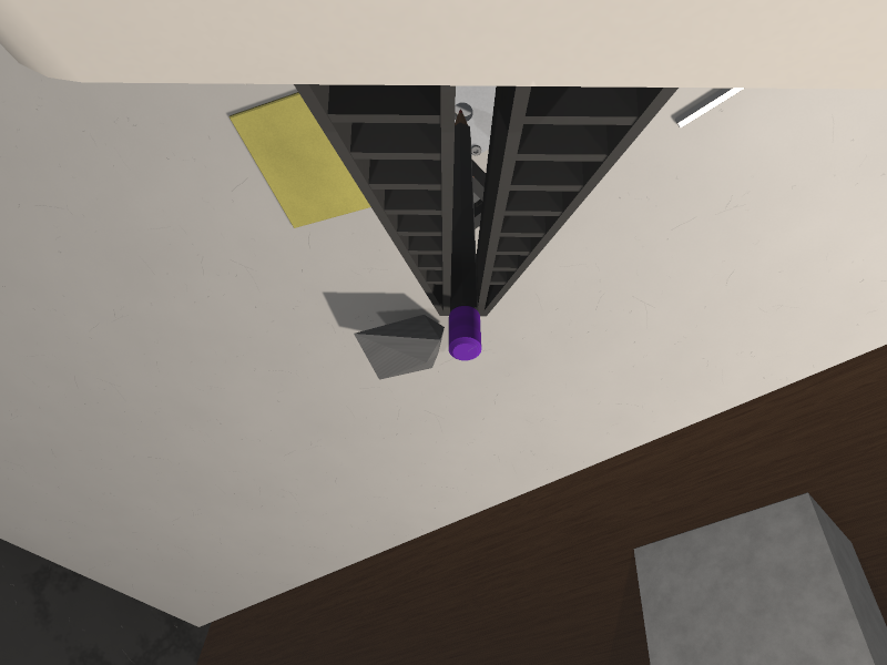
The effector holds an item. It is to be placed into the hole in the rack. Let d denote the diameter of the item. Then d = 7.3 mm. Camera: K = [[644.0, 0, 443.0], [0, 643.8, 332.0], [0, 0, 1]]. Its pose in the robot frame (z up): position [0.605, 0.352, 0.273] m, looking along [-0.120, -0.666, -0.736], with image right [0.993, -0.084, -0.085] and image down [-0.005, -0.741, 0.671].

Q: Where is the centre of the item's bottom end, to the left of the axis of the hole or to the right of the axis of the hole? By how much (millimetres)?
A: left, 0.9 mm
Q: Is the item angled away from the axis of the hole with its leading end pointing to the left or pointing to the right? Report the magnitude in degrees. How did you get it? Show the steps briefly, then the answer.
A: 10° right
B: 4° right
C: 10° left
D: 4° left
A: Leading end at (460, 110)
50 mm back along its center line: (461, 181)
If it were straight, that would be at (449, 179)
The difference has a component of 12.4 px to the right
At about 3.32 px/mm, that's 12.4 / 3.32 = 3.7 mm
Its back end leans asin(3.7 / 50) = 4° that way, so its leading end points to the left
Final answer: D
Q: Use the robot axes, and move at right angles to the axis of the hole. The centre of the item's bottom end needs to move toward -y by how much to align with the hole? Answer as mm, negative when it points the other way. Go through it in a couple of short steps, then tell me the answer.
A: Move to the right ≈ 0.9 mm, along [0.98, -0.21, 0.00]
Move further from the camera ≈ 4.4 mm, along [-0.21, -0.98, 0.00]
y: 0.9 × -0.21 + 4.4 × -0.98 = -4.5 mm
Final answer: 4.5
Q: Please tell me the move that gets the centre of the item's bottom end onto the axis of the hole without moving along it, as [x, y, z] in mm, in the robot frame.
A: [-0.1, -4.5, 0.0]
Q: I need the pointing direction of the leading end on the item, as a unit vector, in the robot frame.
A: [-0.07, 0.02, -1.00]
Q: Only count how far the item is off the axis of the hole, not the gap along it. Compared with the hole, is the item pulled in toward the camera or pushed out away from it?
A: Pulled in
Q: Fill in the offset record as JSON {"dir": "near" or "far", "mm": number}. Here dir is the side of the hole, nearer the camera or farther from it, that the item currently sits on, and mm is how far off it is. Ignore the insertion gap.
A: {"dir": "near", "mm": 4.4}
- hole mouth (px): (462, 112)
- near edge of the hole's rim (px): (464, 102)
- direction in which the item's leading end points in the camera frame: [0.01, -0.68, 0.73]
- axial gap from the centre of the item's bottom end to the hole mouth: 8.3 mm
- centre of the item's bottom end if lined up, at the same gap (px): (461, 122)
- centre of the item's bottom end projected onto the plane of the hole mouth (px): (462, 100)
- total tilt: 4°
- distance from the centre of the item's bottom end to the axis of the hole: 4.5 mm
